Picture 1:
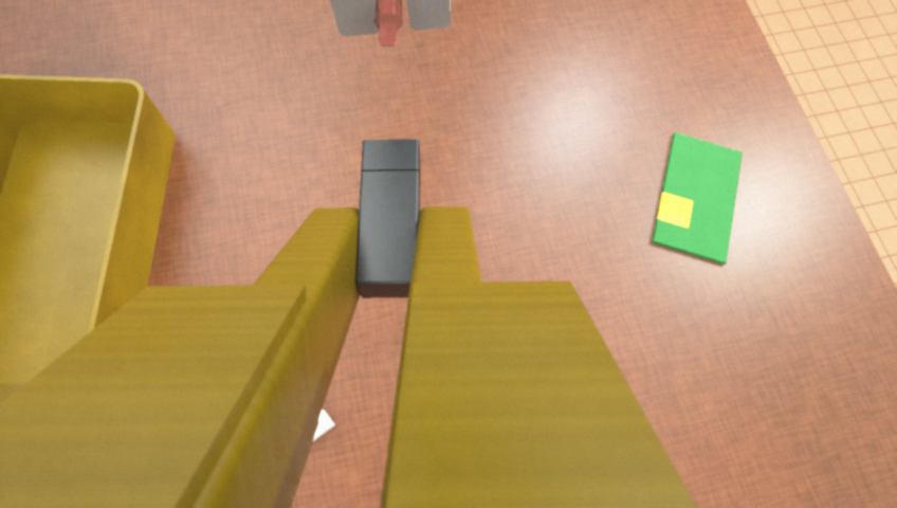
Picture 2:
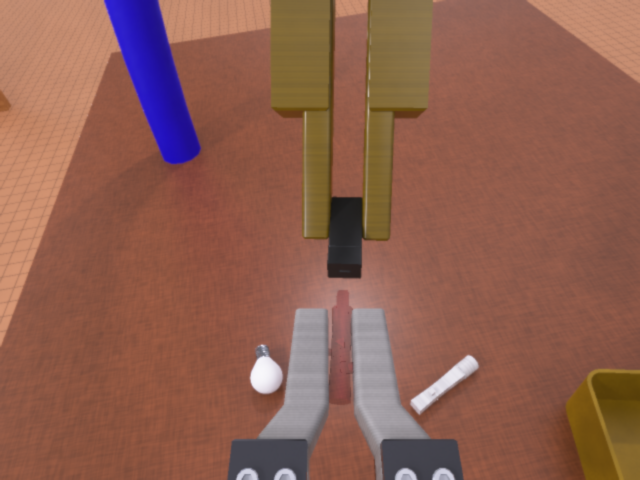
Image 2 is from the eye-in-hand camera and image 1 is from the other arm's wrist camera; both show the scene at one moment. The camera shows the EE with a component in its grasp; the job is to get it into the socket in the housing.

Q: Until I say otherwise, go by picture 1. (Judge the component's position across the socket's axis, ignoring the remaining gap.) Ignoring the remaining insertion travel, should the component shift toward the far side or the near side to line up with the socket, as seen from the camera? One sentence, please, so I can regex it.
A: It should shift toward the far side.
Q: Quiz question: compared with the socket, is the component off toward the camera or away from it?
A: Toward it
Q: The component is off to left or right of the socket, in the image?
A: Left
